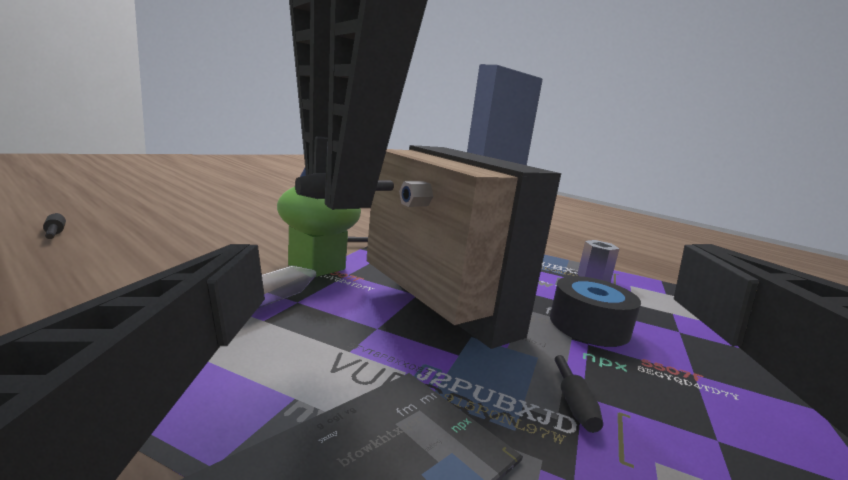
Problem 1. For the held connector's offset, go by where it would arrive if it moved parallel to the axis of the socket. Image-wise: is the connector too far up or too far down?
Too far up

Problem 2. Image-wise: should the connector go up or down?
Down

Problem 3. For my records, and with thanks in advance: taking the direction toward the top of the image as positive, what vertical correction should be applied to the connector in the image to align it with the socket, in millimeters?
-3 mm

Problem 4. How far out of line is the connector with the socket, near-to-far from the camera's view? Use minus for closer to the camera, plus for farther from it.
+2 mm

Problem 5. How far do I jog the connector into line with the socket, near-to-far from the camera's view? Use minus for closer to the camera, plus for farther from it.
-2 mm

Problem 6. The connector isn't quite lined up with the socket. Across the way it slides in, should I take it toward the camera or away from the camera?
toward
